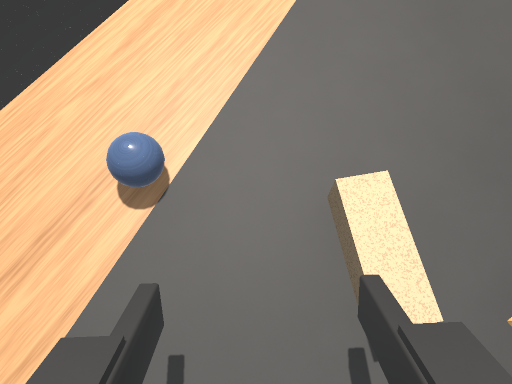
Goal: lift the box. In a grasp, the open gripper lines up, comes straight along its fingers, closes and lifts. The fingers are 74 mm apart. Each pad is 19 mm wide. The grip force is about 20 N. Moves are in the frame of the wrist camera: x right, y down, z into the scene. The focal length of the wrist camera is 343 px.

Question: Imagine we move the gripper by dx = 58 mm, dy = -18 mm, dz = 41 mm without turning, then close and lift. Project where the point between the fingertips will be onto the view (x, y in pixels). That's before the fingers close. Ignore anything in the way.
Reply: (376, 237)

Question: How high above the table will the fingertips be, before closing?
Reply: 13 mm

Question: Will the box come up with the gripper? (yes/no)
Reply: yes

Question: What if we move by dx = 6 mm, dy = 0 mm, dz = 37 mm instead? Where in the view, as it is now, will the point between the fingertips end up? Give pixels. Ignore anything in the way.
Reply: (272, 276)

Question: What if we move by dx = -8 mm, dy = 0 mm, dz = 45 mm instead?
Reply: (243, 272)

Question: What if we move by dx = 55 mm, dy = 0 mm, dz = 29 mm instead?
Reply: (378, 280)

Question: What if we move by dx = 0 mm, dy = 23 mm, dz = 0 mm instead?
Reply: (260, 362)

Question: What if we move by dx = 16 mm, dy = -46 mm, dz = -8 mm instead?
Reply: (307, 177)

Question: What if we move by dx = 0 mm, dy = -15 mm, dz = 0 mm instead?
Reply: (260, 259)

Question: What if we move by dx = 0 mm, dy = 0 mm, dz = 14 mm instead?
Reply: (259, 290)
